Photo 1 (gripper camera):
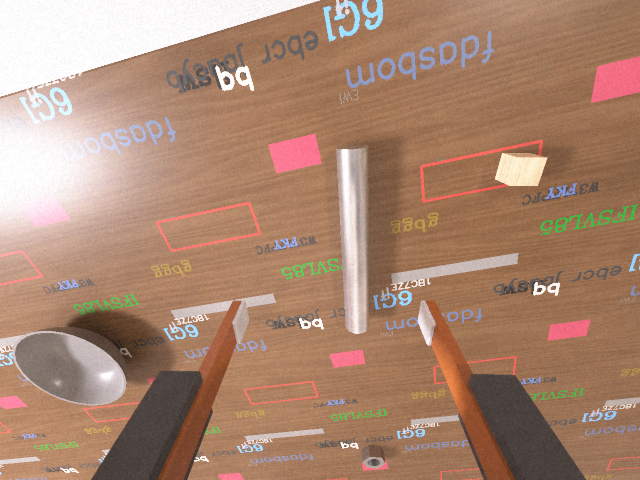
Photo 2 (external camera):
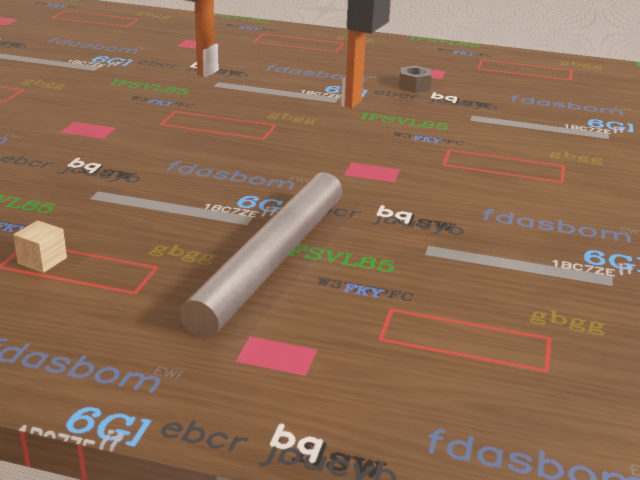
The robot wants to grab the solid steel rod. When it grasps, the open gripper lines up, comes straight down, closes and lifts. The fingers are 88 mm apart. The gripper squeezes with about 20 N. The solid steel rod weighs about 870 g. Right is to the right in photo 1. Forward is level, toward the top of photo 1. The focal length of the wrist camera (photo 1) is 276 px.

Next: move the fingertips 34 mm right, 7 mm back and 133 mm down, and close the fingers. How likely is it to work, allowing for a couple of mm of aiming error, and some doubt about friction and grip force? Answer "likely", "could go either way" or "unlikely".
could go either way
